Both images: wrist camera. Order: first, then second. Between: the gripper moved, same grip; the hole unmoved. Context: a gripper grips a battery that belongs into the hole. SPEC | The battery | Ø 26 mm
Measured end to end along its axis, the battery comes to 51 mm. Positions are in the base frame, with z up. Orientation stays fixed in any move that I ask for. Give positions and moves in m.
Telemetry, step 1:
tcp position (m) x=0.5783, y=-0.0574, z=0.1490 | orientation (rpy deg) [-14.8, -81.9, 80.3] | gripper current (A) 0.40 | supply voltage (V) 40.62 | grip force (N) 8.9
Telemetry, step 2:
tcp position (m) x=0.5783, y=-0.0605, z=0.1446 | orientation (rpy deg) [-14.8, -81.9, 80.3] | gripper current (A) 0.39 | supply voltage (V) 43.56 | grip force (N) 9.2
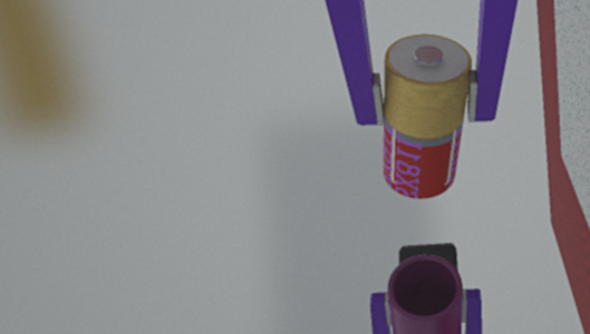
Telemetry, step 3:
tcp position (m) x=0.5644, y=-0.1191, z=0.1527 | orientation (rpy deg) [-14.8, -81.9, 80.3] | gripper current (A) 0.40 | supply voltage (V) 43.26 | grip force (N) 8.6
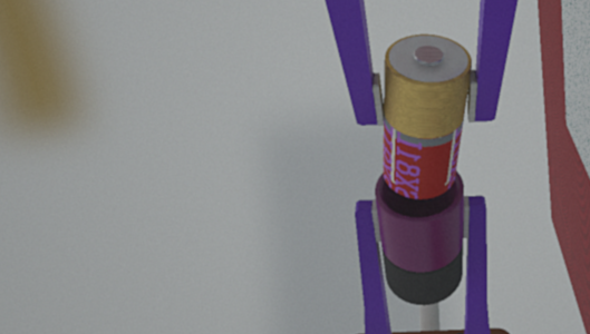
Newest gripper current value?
0.40 A
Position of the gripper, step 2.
x=0.5783, y=-0.0605, z=0.1446
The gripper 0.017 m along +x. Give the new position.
x=0.5814, y=-0.1191, z=0.1527
